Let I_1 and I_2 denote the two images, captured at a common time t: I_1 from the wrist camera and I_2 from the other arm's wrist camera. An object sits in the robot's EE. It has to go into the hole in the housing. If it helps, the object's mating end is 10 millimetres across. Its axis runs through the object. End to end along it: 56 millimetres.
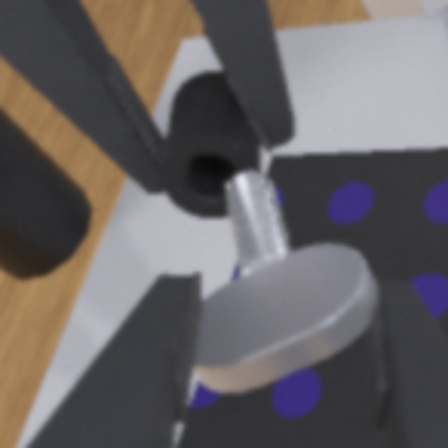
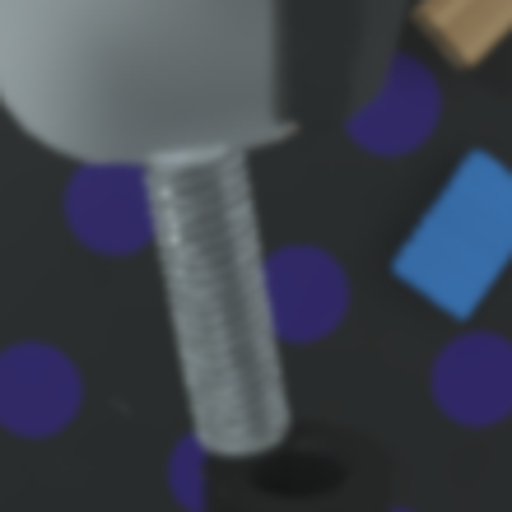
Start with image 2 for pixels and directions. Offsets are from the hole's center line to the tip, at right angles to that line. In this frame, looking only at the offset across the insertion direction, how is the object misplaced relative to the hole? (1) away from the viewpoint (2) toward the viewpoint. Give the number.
1
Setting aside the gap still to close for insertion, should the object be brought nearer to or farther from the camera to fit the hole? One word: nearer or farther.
nearer
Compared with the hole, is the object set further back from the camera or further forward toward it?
Further back
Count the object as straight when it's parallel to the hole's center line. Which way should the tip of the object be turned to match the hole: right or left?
Left
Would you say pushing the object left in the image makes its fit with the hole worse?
Yes
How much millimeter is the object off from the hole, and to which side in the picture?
5.8 mm to the left
